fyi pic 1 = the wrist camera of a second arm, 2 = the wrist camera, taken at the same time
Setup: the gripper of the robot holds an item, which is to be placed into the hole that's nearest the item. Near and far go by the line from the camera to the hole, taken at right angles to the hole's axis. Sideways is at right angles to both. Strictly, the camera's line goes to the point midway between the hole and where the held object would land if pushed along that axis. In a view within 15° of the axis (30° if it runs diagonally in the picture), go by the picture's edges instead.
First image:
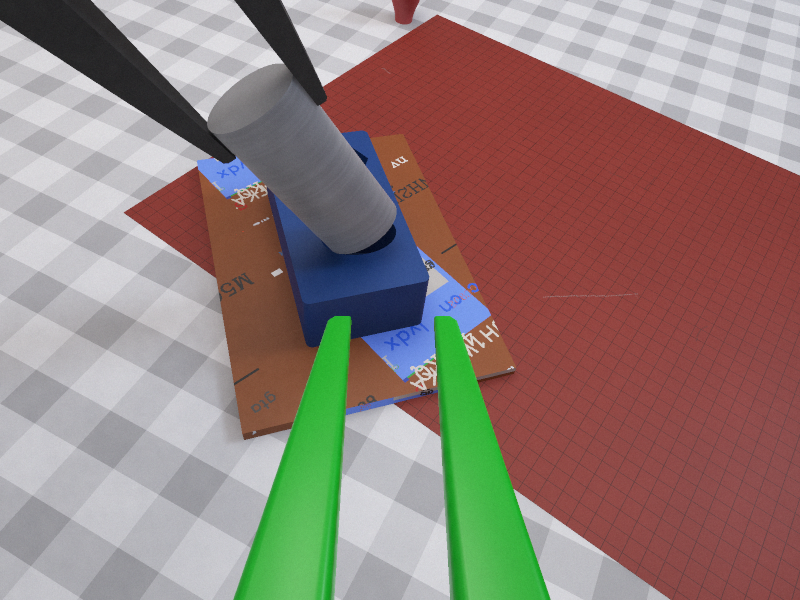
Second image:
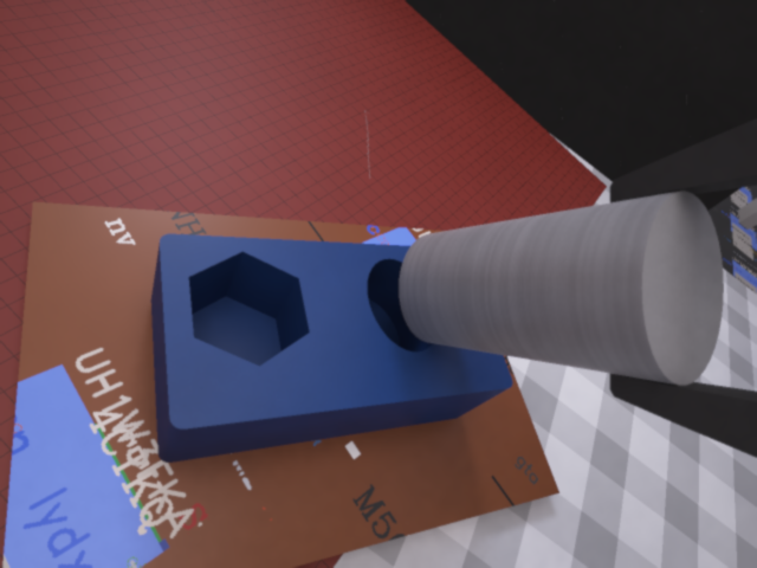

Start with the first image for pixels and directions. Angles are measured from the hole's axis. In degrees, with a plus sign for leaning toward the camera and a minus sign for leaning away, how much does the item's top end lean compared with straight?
+9°
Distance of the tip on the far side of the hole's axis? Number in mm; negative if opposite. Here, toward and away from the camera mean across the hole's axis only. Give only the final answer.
-6.1
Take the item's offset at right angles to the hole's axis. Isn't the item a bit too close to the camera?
Yes
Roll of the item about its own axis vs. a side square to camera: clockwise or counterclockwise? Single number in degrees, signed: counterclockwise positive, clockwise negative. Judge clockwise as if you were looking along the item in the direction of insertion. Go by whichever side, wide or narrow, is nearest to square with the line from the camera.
-15
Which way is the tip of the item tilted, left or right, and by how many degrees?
Right, 29 degrees
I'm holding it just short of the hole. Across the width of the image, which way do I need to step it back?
To the left.
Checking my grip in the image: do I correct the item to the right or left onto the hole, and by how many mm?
Left, 1.3 mm
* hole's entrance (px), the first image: (358, 233)
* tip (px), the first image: (361, 226)
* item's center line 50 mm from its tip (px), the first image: (308, 166)
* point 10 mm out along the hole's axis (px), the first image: (359, 220)
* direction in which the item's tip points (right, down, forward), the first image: [0.41, 0.43, 0.80]
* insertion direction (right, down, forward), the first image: [-0.08, 0.61, 0.79]
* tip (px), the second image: (432, 288)
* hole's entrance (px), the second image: (402, 303)
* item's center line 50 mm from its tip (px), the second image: (532, 288)
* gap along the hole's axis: 12.2 mm
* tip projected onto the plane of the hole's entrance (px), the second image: (416, 303)
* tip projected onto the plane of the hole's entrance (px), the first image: (361, 242)
